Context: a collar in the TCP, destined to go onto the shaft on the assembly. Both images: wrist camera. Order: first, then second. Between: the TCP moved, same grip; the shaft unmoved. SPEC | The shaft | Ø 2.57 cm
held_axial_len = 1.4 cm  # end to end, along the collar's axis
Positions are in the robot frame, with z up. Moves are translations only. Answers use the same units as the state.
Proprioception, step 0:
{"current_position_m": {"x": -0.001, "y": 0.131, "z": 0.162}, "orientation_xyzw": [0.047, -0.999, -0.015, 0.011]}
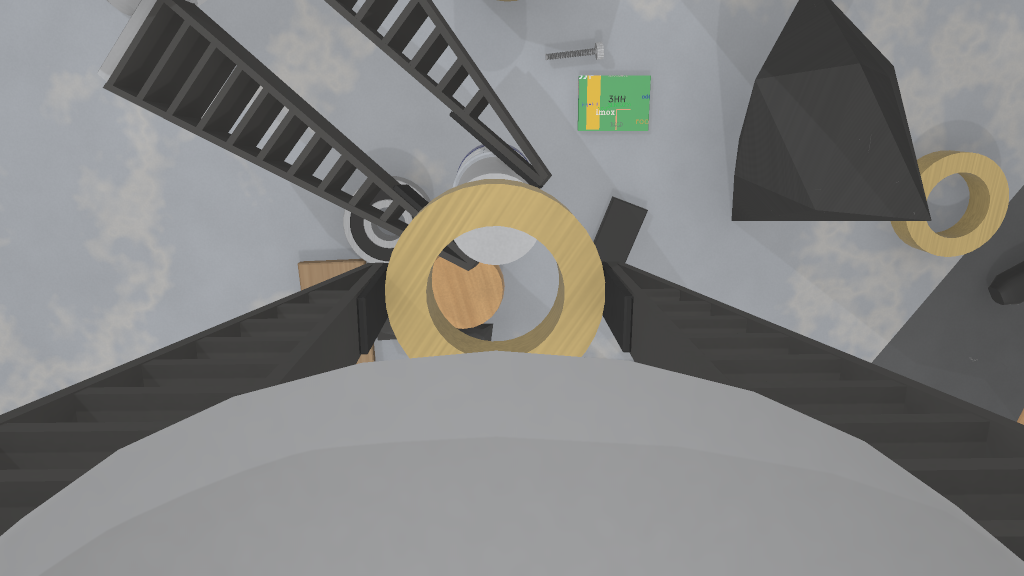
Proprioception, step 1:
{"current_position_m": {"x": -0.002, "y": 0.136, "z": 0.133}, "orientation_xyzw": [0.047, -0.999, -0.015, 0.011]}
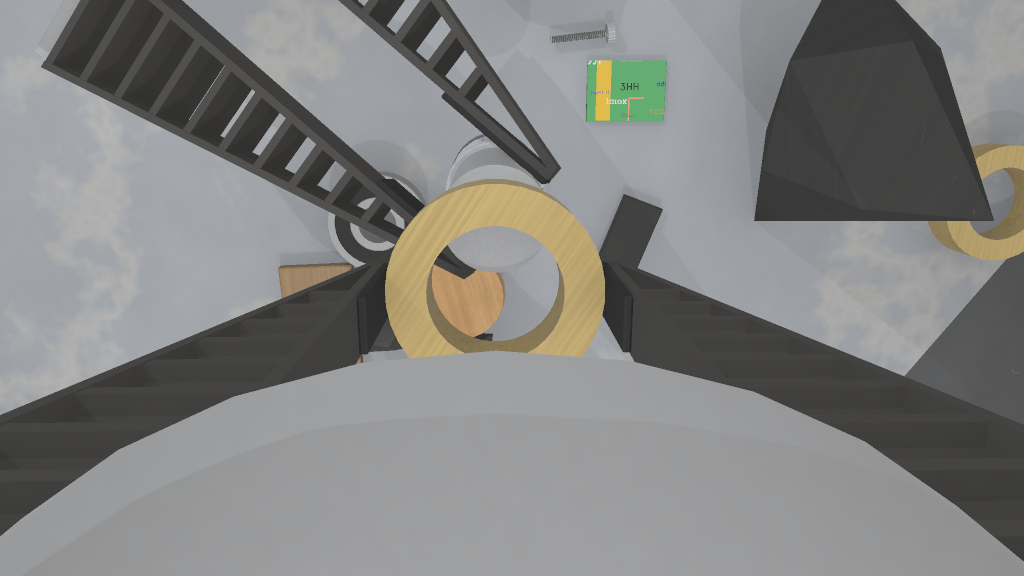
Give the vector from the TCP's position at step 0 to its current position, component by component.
{"x": -0.001, "y": 0.005, "z": -0.029}
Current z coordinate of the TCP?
0.133
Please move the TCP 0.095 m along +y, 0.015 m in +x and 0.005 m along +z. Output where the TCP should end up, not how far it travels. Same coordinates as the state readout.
{"x": 0.013, "y": 0.231, "z": 0.138}
